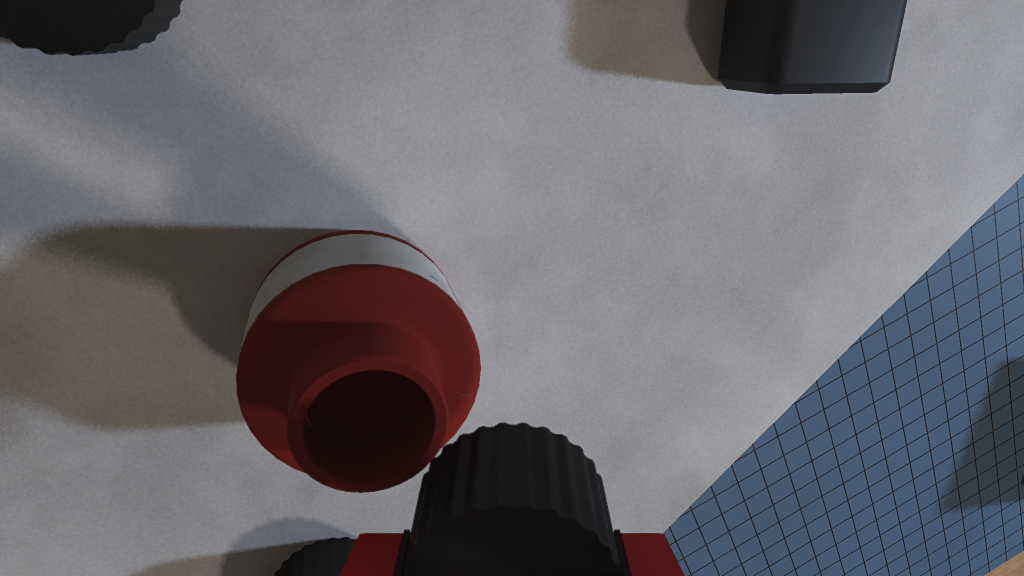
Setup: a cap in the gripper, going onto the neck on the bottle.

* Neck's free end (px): (370, 428)
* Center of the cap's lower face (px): (512, 502)
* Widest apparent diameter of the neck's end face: 158 px
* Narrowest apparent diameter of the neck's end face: 130 px
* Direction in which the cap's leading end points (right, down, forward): [0.00, -0.34, 0.94]
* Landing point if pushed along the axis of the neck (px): (496, 466)
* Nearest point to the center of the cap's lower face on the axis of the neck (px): (375, 465)
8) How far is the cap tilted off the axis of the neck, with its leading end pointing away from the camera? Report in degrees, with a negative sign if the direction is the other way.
4
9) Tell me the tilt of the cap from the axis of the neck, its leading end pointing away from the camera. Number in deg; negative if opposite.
4
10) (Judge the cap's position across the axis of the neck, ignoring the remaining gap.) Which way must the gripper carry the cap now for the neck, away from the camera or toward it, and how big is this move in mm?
Toward the camera, 18.2 mm.
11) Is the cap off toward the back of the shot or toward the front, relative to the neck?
Toward the back
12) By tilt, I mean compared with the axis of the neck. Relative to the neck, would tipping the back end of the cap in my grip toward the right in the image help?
Yes
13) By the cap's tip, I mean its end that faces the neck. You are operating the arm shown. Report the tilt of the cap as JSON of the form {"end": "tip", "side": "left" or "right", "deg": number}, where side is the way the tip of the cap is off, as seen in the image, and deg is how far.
{"end": "tip", "side": "right", "deg": 15}
